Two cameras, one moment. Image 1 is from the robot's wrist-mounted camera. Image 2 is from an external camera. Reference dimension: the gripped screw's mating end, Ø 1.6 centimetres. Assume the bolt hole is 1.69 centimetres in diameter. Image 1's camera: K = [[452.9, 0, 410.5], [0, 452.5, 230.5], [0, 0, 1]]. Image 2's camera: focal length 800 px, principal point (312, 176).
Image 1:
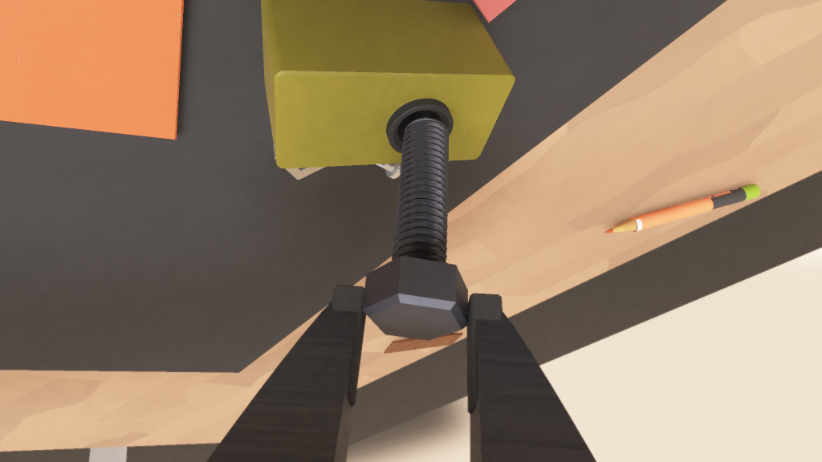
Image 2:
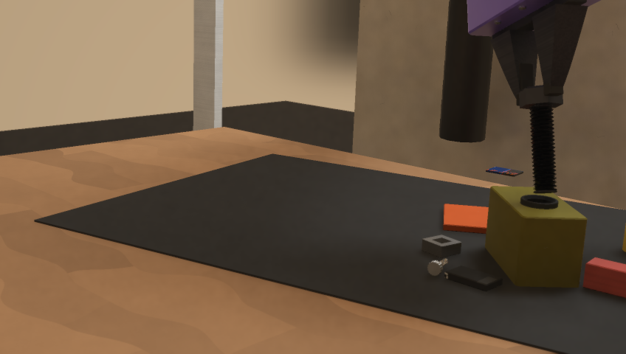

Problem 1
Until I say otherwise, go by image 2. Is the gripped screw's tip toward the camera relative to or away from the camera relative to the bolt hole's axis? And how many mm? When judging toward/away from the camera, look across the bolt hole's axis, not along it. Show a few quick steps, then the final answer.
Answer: Image 2: tip at (545, 192), bolt hole at (539, 199)
Image 1: tip at (426, 133), bolt hole at (421, 132)
Let g be the gap along the axis, d the offset away from image 2's camera, and s the offset to the right in image 2
s ≈ 3.2 mm
In image 2 it looks 4.6 mm out along the axis: 0.97 g + 0.23 d = 4.6
In image 1 it looks 1.1 mm out along the axis: 0.74 g - 0.51 d - 0.45 s = 1.1
Solving: g = 4.4 mm, d = 1.4 mm
=> away, 1.4 mm
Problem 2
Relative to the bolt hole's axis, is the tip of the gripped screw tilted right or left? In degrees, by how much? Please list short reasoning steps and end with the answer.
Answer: Tip at (545, 192)
50 mm back along its center line: (541, 118)
If it were straight, that would be at (553, 118)
The difference has a component of 11.6 px left
At about 1.57 px/mm, that's 11.6 / 1.57 = 7.4 mm
Its tail end leans asin(7.4 / 50) = 9° that way, so its tip points right
=> right, 9 degrees
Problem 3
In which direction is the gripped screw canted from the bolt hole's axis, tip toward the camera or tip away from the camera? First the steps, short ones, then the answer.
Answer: If it were straight, the gripped screw would be seen about 77° from end-on
It's seen about 94° from end-on
Its tail end leans 94 - 77 = 17° away from the camera, so its tip points toward the camera
=> toward
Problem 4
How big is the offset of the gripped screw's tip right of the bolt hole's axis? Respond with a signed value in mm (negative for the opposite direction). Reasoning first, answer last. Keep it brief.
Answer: Tip at (545, 192), bolt hole at (539, 199)
Gap along the axis ≈ 4.4 mm
Pushed straight in, it lands at (544, 199)
Its miss has a component of 5.0 px right
Scale that way ≈ 1.56 px/mm
Offset = 5.0 / 1.56 = 3.2 mm
=> 3.2
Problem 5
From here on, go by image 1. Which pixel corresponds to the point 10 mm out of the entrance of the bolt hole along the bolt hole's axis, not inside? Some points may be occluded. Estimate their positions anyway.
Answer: (429, 152)
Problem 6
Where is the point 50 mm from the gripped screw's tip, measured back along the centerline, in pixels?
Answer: (419, 256)
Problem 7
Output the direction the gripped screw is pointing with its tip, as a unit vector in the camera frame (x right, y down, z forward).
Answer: [0.06, -0.83, 0.56]
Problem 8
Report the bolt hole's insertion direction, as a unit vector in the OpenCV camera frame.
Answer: [-0.26, -0.81, 0.52]
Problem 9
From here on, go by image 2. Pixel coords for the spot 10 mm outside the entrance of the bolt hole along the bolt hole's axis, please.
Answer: (541, 184)
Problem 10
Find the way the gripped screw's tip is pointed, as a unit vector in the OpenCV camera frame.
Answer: [0.02, 1.00, -0.09]
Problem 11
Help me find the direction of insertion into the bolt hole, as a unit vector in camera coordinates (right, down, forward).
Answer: [-0.04, 0.97, 0.23]
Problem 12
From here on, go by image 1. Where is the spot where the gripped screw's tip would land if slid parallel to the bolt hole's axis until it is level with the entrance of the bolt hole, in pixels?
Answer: (422, 124)
